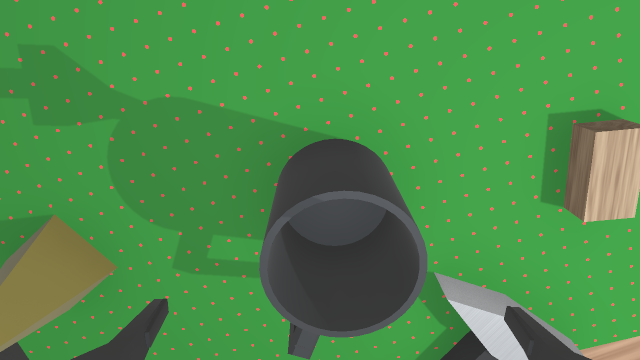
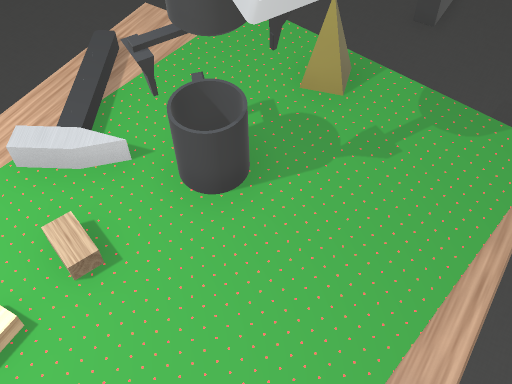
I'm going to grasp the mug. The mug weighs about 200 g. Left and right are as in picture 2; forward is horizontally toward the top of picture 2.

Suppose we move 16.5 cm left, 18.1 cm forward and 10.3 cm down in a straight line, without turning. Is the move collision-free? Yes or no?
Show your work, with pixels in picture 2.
Path of the gripper's tip: (216, 70) to (91, 42)
Height above the table: 13.3 cm to 3.1 cm
Nothing is in the way.
Answer: Yes
